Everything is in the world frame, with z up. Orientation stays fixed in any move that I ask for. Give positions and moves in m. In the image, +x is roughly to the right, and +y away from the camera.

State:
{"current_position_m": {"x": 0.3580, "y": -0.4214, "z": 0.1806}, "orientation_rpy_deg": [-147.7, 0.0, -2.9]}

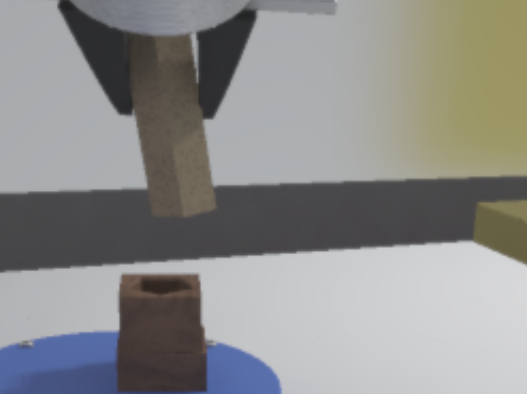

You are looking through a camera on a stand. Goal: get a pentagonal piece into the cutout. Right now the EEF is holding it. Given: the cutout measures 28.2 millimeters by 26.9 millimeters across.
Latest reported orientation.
[-147.7, 0.0, -2.9]

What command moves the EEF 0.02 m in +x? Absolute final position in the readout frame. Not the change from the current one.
{"x": 0.3780, "y": -0.4214, "z": 0.1806}
